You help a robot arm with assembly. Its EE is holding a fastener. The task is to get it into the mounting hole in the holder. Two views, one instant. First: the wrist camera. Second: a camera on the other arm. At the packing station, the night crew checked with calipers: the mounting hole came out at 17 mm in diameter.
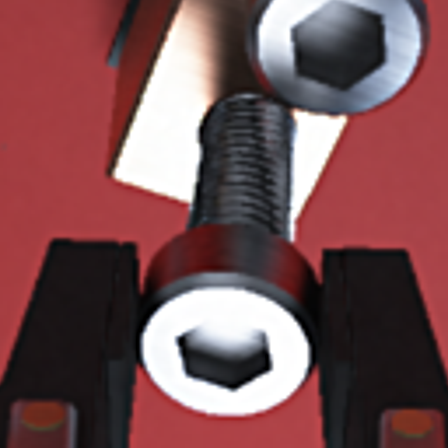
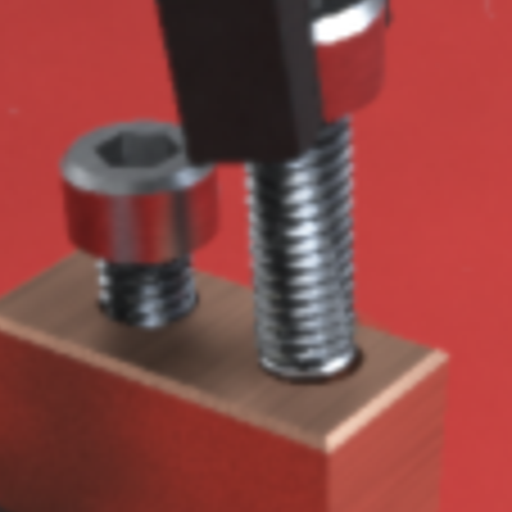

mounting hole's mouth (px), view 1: (248, 136)
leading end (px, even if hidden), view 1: (251, 134)
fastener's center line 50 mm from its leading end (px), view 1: (227, 335)
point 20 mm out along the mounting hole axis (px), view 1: (249, 211)
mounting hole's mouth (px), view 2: (310, 357)
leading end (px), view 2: (305, 351)
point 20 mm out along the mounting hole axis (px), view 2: (311, 233)
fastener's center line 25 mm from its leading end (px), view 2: (299, 198)
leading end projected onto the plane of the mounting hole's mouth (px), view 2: (305, 355)
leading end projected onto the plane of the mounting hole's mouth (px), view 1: (251, 131)
